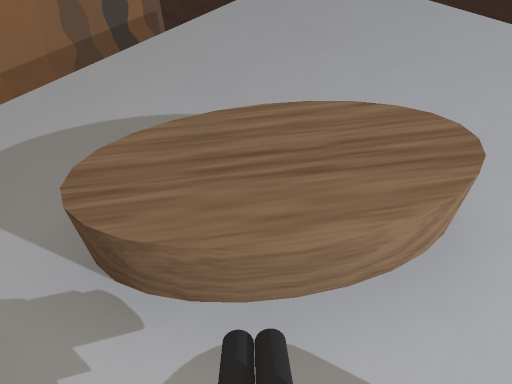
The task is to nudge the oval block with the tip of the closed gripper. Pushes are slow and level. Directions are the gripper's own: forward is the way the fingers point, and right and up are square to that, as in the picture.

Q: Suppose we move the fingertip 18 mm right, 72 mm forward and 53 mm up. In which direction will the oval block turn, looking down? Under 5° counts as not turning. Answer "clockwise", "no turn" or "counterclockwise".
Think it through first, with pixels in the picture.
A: The push goes from [254, 346] to [288, 148].
In the picture, it goes mostly up.
The center of mass is at [279, 193]. Projected to the push's height, it's at [280, 176].
The push's line passes through the center of mass.
Pushing up, through the center of mass, slides it with almost no turn.
Answer: no turn
